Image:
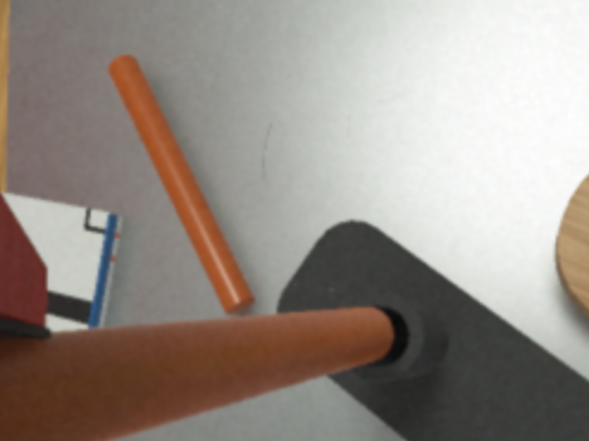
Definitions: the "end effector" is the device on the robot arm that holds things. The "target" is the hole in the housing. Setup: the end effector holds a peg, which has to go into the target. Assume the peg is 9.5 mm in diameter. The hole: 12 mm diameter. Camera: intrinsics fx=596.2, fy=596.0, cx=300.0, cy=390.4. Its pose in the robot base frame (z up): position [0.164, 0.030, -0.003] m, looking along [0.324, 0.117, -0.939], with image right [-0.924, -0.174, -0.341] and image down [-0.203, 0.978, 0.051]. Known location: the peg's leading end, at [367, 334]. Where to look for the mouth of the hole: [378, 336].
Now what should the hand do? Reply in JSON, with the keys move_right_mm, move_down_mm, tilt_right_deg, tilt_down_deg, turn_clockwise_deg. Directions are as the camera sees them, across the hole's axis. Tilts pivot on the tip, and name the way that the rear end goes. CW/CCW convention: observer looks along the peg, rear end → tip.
{"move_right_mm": -0.9, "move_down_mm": 0.0, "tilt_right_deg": 7, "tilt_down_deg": -6, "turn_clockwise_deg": 0}
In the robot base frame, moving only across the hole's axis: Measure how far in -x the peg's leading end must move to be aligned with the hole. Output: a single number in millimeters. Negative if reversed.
-1
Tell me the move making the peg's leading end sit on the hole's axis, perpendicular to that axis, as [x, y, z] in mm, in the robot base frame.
[0.8, 0.1, 0.0]
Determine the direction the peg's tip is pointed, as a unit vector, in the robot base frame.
[-0.11, -0.13, -0.99]
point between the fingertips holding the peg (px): [5, 416]
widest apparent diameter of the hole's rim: 62 px
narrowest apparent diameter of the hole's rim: 60 px
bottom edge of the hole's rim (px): [378, 367]
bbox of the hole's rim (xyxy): [348, 305, 409, 367]
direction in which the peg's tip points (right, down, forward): [0.46, -0.15, 0.88]
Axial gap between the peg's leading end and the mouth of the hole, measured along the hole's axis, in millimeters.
Unclear from nearly end-on: roughly 7 to 20 mm. A look from the side would settle it.
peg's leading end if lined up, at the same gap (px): [363, 334]
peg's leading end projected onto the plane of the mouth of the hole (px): [383, 336]
